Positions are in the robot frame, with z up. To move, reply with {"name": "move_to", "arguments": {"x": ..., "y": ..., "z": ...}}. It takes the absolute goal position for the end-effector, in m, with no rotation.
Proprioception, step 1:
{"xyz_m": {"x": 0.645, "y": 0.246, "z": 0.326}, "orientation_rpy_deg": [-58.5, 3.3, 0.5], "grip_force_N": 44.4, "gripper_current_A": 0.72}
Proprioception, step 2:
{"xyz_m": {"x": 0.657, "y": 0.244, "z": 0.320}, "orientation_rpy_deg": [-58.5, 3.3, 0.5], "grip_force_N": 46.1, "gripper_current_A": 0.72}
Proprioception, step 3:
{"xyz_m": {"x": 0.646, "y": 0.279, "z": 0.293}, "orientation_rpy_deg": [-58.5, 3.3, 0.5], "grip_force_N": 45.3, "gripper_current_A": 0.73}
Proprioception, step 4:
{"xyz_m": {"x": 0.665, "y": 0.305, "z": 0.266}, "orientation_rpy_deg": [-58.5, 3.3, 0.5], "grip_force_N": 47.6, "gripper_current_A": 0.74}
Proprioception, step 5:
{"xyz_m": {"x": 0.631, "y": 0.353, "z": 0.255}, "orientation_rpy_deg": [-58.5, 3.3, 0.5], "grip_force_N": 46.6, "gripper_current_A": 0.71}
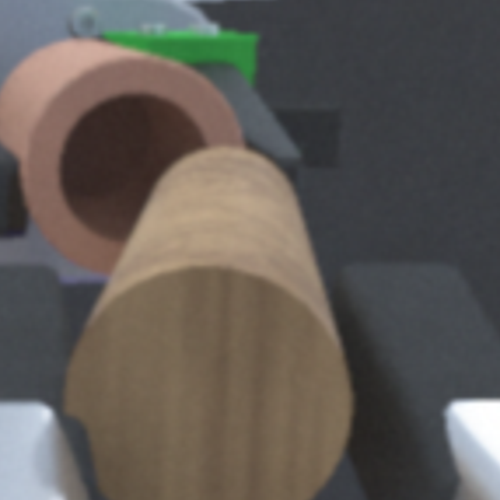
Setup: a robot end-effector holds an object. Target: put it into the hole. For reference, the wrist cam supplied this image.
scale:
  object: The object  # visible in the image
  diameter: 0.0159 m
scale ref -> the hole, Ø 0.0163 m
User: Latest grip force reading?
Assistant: 46.6 N
